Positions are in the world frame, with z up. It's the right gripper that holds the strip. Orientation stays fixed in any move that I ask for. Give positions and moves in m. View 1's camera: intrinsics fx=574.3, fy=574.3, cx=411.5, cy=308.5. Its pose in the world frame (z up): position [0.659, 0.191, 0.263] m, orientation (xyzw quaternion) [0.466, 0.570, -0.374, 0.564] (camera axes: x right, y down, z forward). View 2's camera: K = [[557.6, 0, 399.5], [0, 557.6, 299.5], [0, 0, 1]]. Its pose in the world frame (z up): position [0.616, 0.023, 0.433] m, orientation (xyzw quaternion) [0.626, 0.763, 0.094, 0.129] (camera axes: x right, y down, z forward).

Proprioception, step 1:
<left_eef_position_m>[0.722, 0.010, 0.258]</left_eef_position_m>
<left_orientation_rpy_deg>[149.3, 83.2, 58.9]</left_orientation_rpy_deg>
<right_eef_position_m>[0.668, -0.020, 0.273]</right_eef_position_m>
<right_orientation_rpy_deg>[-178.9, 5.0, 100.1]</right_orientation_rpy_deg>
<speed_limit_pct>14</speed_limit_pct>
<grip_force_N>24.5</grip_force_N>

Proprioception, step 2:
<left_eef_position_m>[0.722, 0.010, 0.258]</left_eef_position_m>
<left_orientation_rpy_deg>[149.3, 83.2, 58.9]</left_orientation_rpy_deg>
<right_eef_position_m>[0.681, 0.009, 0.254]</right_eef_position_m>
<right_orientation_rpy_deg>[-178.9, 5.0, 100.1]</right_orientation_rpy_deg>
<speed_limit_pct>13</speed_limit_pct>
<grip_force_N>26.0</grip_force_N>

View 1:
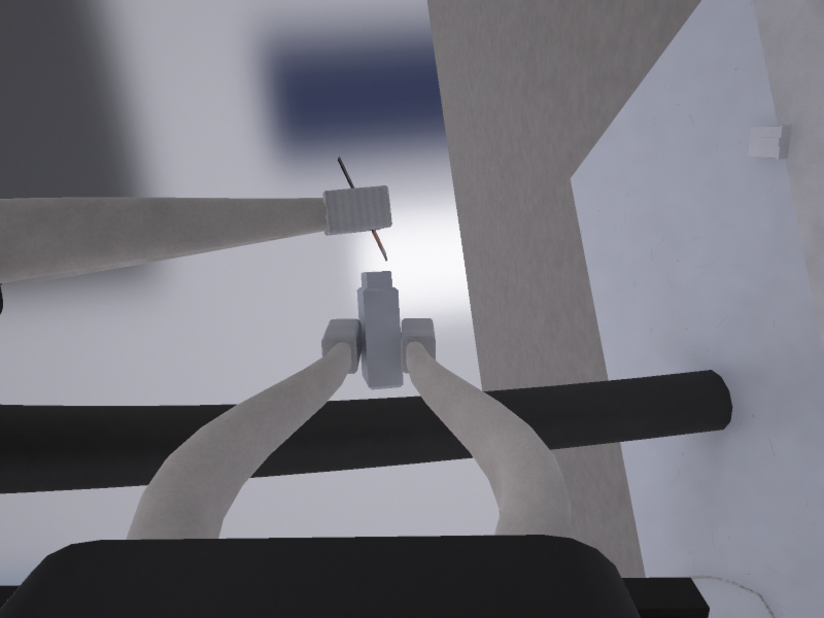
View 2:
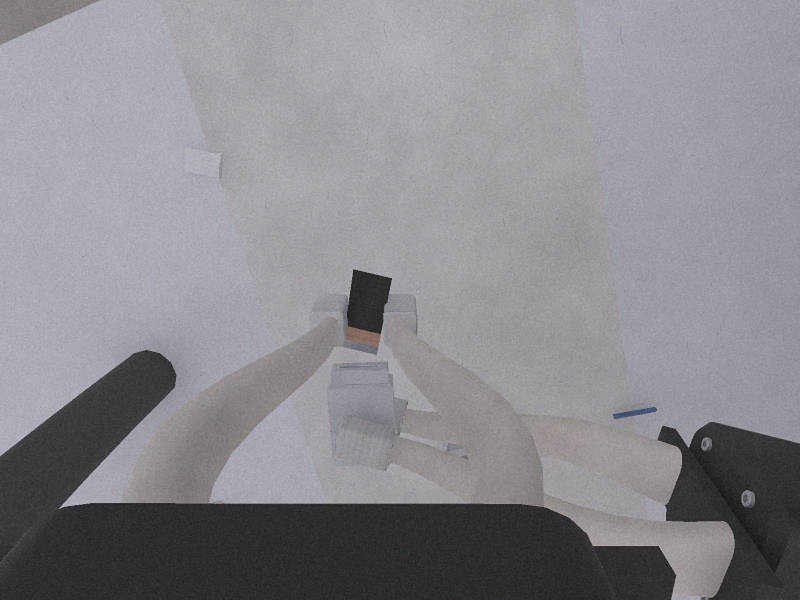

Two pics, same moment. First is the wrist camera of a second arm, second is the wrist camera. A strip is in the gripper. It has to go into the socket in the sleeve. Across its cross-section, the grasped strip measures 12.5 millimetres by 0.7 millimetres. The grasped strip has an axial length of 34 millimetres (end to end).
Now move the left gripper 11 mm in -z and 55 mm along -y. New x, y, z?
[0.722, -0.045, 0.247]

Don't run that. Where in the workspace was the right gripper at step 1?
[0.668, -0.020, 0.273]
